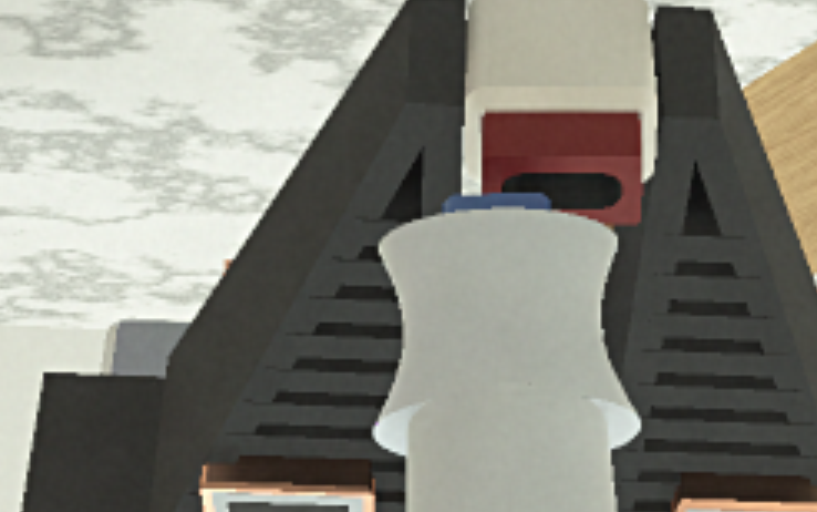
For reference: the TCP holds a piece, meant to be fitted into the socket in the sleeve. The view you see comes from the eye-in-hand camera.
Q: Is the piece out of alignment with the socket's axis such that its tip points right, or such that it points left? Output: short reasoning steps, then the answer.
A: Tip at [496, 204]
30 mm back along its center line: [509, 465]
If it were straight, that would be at [491, 466]
The difference has a component of 17.5 px right
At about 15.06 px/mm, that's 17.5 / 15.06 = 1.2 mm
Its back end leans asin(1.2 / 30) = 2° that way, so its tip points left
Answer: left
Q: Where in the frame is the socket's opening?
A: [561, 191]
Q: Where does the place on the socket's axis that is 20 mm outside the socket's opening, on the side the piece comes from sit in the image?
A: [565, 353]
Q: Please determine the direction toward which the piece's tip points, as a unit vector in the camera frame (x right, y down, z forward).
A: [-0.04, -0.74, 0.67]
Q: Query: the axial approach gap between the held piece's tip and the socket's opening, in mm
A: 1.7 mm
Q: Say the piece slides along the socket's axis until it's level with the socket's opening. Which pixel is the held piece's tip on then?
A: [496, 191]
